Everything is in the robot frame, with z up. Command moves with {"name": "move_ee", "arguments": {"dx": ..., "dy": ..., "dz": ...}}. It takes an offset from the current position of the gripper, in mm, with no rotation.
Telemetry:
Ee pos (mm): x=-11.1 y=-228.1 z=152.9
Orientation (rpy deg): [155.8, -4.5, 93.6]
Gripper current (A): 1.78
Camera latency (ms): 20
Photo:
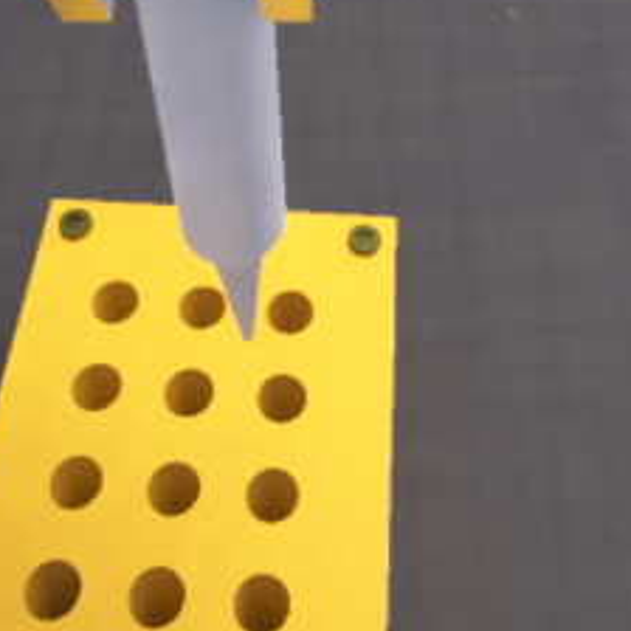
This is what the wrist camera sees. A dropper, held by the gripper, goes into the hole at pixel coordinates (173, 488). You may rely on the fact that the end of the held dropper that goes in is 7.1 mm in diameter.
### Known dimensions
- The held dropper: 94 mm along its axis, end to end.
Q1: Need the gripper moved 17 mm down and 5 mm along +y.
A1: {"name": "move_ee", "arguments": {"dx": 0.0, "dy": 5.0, "dz": -17.0}}
